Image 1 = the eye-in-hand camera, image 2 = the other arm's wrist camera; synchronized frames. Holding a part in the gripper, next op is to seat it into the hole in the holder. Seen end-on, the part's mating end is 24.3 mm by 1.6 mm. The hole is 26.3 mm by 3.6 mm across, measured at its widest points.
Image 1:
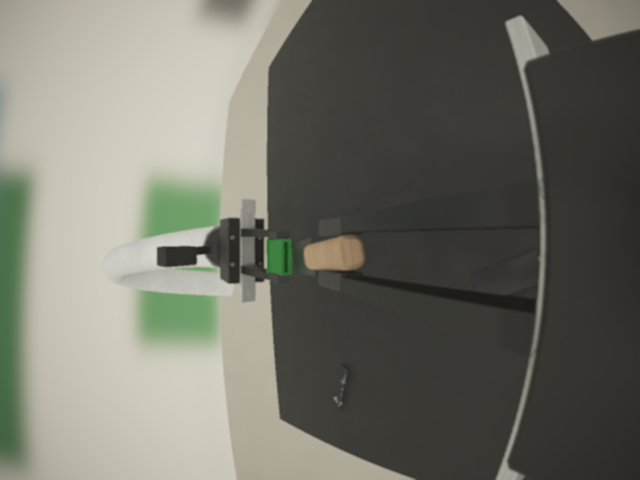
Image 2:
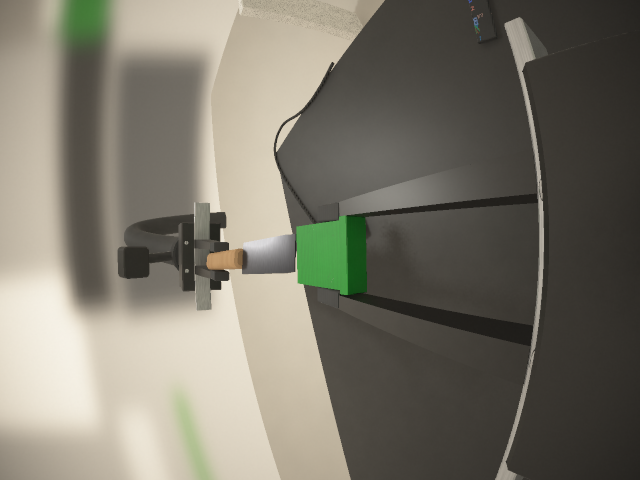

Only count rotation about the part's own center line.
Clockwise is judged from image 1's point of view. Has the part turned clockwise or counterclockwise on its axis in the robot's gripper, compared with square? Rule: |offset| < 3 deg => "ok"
counterclockwise
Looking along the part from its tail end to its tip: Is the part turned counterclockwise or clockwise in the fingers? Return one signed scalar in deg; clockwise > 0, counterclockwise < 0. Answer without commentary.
-7
